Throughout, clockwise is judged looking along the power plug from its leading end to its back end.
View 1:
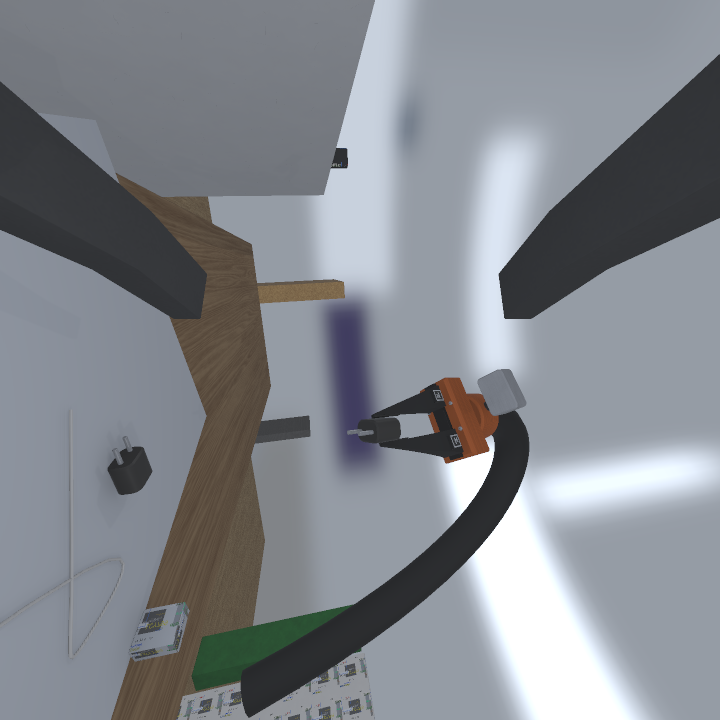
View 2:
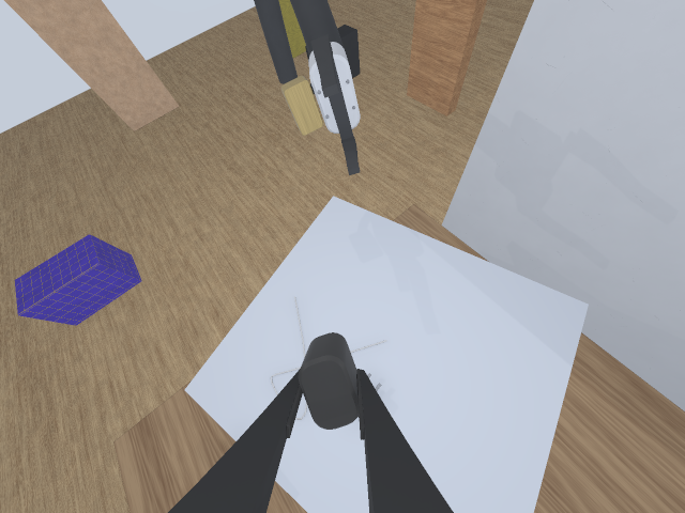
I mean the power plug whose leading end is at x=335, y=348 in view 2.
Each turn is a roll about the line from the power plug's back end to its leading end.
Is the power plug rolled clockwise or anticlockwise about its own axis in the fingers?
clockwise
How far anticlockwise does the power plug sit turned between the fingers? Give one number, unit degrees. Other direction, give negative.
-20
